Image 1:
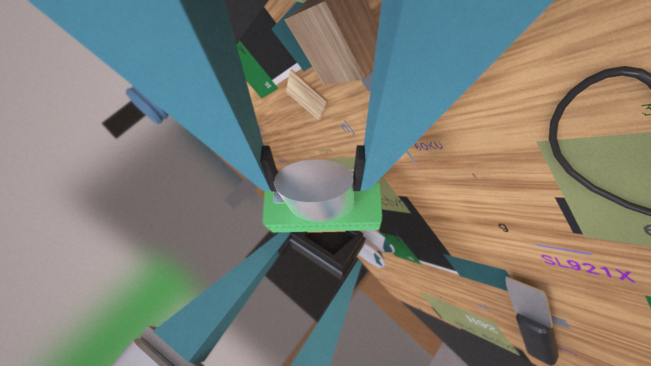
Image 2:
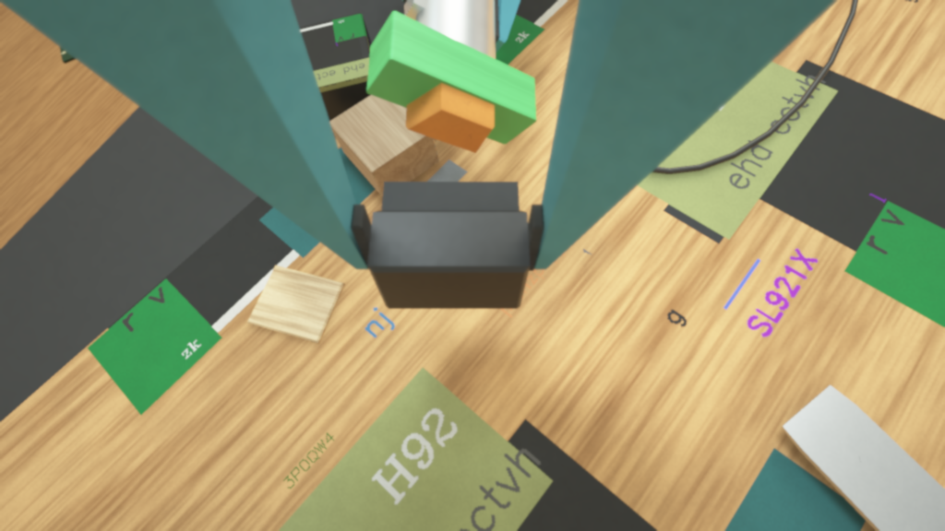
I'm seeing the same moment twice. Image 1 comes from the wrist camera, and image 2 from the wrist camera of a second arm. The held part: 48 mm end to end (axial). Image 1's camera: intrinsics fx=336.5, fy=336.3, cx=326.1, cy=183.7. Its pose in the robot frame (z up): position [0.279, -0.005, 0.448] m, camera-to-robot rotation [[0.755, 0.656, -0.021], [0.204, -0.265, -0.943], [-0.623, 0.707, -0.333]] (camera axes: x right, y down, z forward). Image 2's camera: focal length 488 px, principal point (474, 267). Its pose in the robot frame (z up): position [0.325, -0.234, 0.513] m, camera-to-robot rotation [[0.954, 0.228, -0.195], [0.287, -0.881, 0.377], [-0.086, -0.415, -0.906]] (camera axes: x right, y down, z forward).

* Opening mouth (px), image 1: (327, 233)
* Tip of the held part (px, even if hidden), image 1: (326, 217)
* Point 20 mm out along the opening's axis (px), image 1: (326, 219)
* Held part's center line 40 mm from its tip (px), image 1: (316, 188)
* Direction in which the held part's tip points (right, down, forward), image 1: [0.09, 0.34, 0.94]
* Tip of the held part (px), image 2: (455, 131)
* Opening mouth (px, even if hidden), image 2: (452, 204)
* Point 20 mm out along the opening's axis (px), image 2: (454, 142)
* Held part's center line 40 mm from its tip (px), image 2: (457, 14)
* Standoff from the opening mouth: 23.4 mm
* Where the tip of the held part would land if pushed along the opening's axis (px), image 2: (453, 203)
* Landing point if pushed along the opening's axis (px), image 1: (327, 234)
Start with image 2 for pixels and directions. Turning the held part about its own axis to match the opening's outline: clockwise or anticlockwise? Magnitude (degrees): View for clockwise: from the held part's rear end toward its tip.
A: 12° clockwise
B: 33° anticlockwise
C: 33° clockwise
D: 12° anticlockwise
C
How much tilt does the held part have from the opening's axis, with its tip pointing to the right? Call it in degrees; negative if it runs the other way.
0
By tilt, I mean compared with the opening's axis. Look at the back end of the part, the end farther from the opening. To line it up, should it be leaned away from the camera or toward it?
Away
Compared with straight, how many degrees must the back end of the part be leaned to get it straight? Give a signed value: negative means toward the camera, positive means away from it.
+8°
